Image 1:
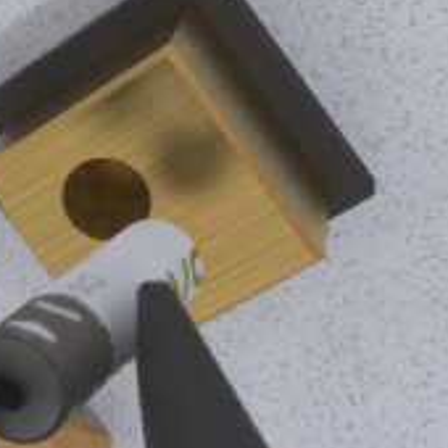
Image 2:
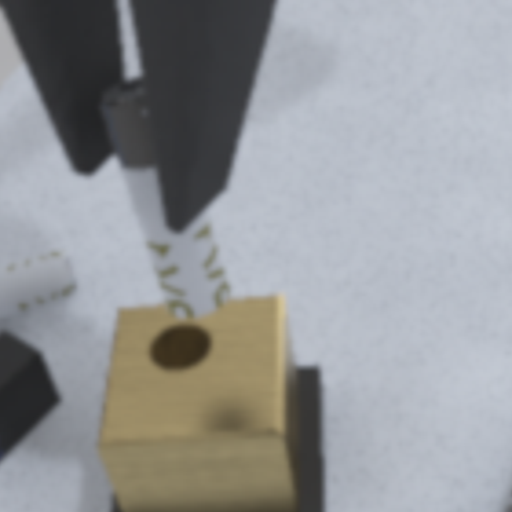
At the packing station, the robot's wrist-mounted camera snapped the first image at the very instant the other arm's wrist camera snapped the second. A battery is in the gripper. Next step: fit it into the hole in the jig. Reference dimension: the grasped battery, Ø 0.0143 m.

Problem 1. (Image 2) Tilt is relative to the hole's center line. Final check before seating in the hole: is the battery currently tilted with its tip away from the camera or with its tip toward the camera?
It is tilted with its tip 13° toward the camera.
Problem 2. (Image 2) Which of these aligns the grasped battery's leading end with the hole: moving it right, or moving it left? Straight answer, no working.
left
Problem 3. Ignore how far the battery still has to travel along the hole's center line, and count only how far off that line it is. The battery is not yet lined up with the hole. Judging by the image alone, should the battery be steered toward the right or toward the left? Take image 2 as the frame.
Toward the left
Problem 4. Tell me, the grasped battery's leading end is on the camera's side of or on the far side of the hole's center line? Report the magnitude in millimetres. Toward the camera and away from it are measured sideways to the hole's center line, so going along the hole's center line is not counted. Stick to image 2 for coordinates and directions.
9.5 mm to the camera's side
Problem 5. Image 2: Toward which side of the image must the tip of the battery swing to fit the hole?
Left
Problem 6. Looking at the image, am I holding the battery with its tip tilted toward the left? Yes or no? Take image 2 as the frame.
No
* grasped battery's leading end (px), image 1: [157, 264]
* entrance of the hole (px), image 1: [106, 200]
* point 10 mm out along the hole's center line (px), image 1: [95, 222]
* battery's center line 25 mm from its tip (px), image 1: [93, 319]
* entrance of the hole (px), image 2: [180, 347]
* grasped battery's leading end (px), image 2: [199, 300]
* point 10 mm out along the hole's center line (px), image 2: [172, 317]
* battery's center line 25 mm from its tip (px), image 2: [167, 199]
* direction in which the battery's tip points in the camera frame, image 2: [0.16, 0.75, 0.64]
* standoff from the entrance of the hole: 22.0 mm
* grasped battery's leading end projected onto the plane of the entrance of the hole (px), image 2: [216, 368]
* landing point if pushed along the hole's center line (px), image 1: [175, 209]
